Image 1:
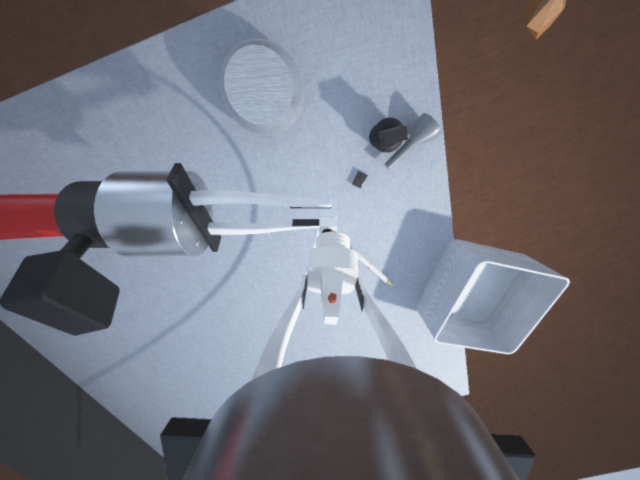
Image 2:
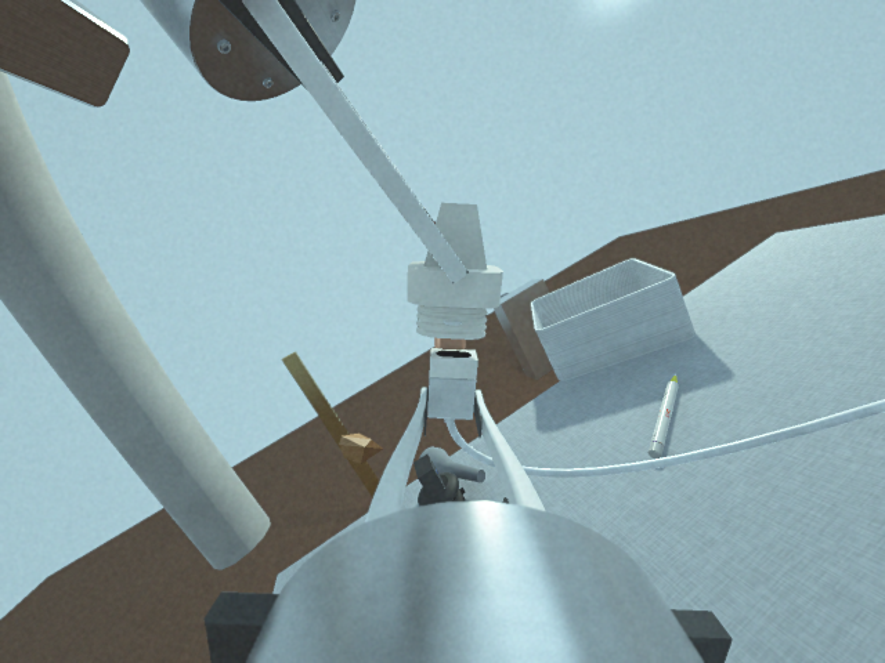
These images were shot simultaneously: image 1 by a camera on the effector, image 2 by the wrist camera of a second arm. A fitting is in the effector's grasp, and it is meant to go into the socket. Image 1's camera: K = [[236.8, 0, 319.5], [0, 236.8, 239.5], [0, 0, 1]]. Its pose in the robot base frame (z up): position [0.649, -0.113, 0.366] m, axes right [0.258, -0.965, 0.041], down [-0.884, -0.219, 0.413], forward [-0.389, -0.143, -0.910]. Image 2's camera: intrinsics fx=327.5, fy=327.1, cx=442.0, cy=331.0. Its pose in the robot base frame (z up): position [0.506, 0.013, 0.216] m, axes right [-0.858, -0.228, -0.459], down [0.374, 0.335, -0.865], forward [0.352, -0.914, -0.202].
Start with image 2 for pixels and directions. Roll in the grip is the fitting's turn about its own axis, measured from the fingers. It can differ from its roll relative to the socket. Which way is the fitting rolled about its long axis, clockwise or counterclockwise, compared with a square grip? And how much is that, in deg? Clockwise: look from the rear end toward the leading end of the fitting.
0°
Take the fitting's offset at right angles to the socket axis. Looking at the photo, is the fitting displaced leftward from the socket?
Yes
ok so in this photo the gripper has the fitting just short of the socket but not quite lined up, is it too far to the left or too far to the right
too far to the left
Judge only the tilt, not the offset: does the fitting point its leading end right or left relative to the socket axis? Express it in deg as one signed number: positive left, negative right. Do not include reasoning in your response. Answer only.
0
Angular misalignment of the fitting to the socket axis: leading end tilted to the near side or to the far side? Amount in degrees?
0°
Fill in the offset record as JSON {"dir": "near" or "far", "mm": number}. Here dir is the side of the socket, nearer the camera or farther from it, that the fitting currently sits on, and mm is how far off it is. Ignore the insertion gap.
{"dir": "far", "mm": 4.2}
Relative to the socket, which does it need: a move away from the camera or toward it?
toward
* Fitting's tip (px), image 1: (332, 236)
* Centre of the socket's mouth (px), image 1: (327, 235)
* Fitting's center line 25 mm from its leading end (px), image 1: (331, 260)
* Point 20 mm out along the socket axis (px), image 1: (326, 253)
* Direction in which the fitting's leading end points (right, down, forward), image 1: [0.04, -0.82, 0.58]
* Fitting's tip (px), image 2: (449, 347)
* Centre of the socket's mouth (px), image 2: (453, 354)
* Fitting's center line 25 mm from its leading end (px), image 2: (452, 304)
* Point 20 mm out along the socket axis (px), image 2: (456, 319)
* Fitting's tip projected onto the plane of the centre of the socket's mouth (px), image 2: (449, 351)
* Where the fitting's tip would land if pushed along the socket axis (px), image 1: (332, 234)
